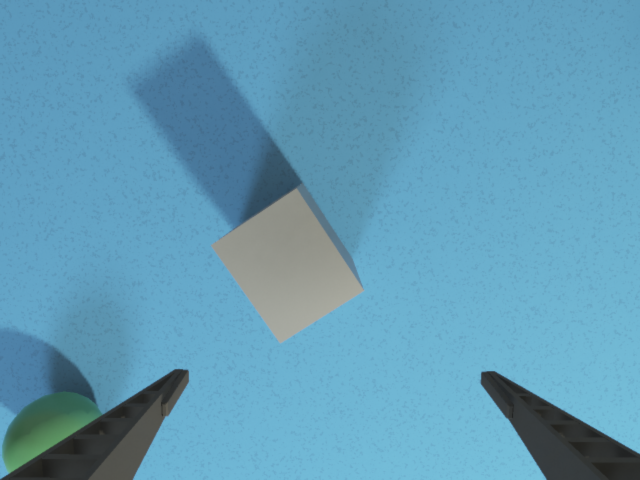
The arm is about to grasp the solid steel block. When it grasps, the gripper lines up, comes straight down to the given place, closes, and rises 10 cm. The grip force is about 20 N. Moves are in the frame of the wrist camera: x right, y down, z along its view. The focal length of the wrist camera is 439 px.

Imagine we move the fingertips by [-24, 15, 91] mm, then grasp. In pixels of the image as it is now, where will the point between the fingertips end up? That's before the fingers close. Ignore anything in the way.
[281, 350]

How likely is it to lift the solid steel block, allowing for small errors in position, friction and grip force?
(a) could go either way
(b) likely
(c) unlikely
c
